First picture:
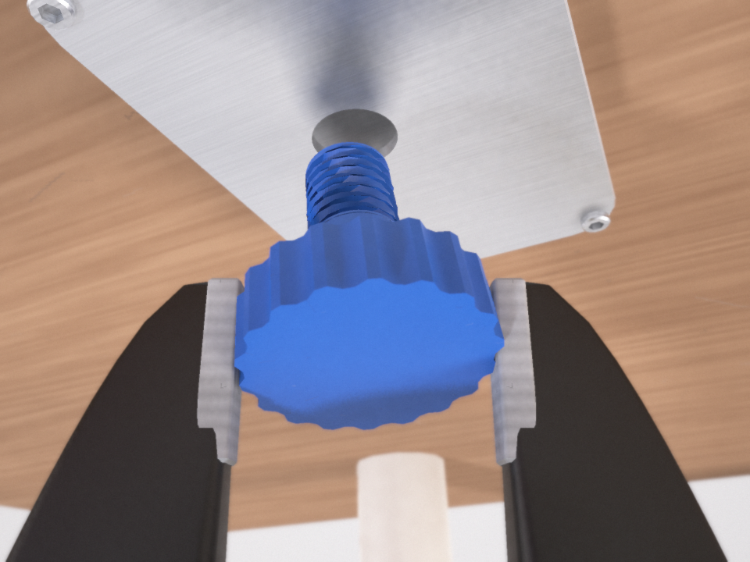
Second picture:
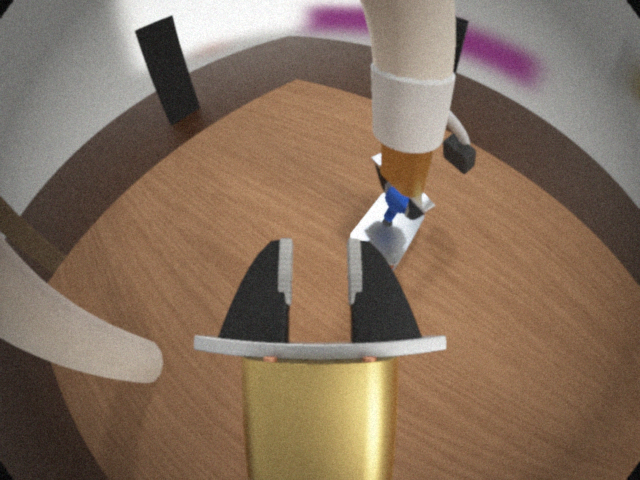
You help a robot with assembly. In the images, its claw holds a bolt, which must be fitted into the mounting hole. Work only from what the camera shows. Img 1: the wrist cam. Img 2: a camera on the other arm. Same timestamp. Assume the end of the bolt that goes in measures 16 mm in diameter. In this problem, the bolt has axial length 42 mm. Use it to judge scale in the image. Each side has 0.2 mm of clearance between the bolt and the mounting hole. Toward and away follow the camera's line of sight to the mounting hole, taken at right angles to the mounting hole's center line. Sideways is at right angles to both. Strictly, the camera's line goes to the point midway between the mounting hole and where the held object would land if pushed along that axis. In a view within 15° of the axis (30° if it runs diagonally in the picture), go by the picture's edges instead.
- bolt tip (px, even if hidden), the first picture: (347, 174)
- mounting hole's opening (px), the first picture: (354, 138)
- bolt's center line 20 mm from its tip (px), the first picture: (357, 253)
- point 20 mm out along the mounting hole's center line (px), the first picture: (358, 228)
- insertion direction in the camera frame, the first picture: [-0.04, -0.89, 0.46]
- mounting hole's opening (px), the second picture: (387, 221)
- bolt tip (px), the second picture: (388, 217)
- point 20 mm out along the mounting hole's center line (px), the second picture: (390, 213)
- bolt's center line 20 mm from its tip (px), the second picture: (394, 208)
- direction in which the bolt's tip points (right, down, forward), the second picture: [-0.20, 0.55, 0.81]
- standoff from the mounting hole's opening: 8 mm
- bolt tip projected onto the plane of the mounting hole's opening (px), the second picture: (386, 221)
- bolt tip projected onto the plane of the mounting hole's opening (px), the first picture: (346, 139)
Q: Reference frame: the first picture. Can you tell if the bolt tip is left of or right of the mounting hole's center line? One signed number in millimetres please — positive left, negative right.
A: +2
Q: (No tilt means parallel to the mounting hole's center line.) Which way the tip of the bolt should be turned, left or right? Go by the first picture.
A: It should be turned to the right.
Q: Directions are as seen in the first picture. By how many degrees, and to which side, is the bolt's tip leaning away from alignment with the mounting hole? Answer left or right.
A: 4 degrees, left
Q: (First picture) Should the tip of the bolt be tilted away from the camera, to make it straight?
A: No
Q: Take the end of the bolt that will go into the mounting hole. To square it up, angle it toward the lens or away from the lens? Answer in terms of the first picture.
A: Toward the lens
